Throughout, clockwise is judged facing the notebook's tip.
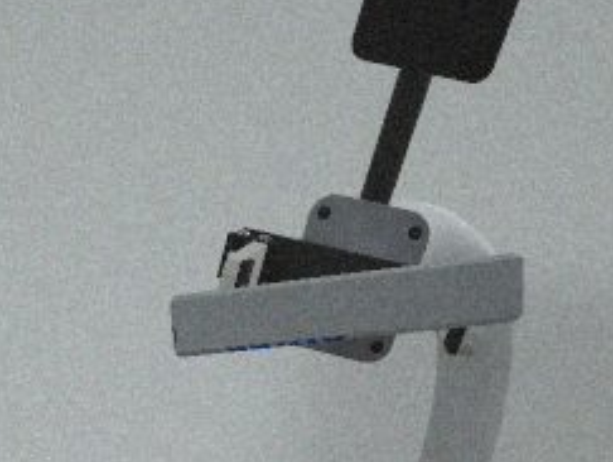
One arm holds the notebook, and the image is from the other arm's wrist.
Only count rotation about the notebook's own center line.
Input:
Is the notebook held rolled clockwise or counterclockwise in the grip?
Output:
Counterclockwise
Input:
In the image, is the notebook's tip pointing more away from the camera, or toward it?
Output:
Toward
